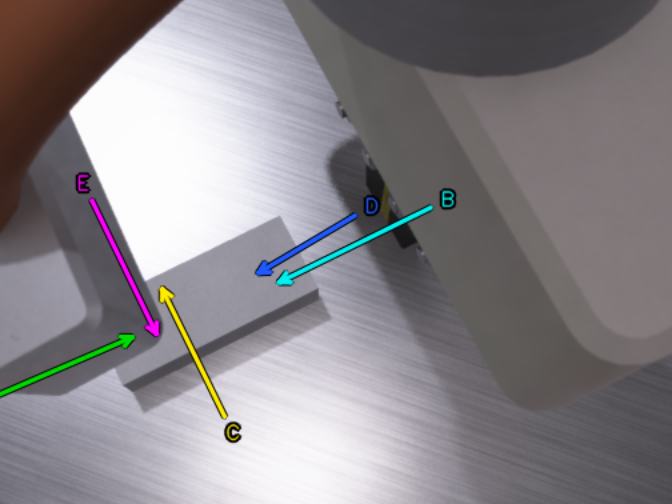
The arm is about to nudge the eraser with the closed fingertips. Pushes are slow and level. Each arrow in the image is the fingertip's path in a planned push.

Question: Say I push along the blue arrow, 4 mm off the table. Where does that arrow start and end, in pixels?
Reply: From (355, 215) to (258, 272)

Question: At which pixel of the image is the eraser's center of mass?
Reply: (205, 304)

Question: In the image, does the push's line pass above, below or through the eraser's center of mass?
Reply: Through it

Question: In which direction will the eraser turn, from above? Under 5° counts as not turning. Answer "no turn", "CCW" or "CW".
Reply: no turn
